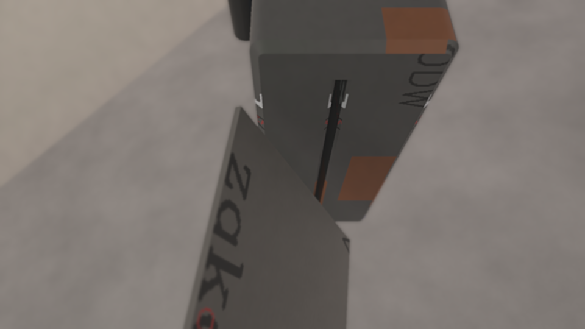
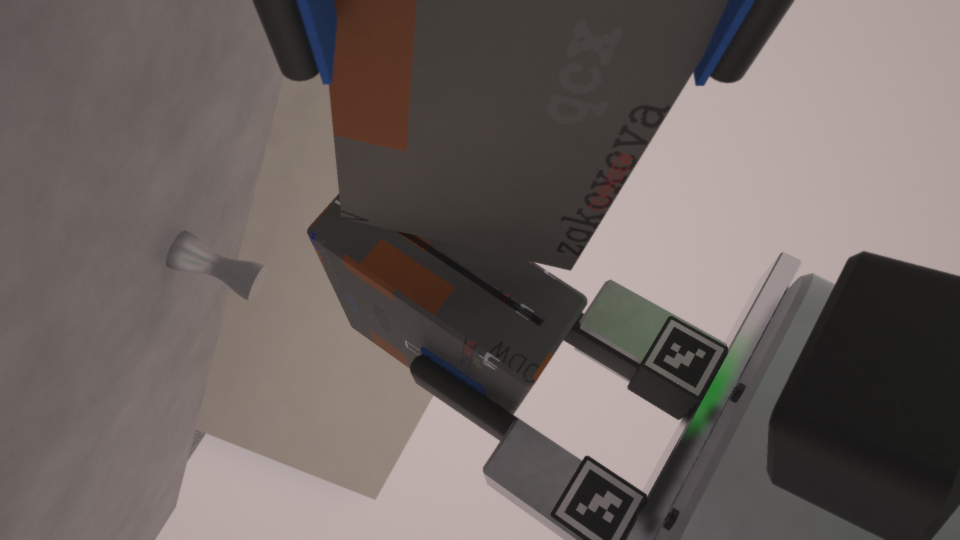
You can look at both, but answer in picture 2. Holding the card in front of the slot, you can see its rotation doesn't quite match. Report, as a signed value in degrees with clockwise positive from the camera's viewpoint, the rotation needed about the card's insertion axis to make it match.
+24 degrees
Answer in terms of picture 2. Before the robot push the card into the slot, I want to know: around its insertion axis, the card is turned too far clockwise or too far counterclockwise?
Too far counterclockwise
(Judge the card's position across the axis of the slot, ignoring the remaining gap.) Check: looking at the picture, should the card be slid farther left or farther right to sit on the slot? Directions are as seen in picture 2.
Farther left
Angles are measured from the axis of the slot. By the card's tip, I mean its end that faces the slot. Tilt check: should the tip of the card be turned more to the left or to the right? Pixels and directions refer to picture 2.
right
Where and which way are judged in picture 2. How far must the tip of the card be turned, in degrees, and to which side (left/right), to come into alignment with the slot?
5 degrees, right
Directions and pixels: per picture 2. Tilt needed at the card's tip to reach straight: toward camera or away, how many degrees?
Away, 5°
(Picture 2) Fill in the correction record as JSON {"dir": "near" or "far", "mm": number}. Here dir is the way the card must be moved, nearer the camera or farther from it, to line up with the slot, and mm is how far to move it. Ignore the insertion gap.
{"dir": "near", "mm": 1}
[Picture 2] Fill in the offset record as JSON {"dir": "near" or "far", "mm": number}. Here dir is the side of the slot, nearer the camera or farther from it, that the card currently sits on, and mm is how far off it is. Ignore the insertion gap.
{"dir": "far", "mm": 1}
